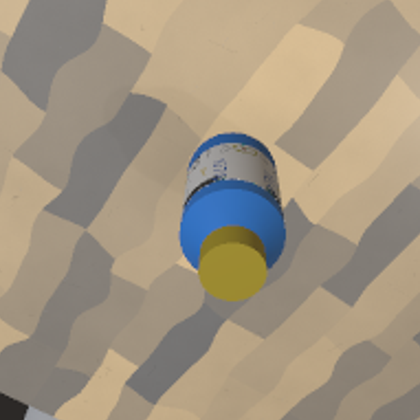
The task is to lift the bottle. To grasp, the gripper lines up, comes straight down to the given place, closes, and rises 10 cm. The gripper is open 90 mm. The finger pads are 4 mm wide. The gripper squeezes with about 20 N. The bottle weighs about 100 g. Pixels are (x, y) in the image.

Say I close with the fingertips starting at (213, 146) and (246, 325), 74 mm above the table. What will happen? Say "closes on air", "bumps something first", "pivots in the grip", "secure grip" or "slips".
secure grip
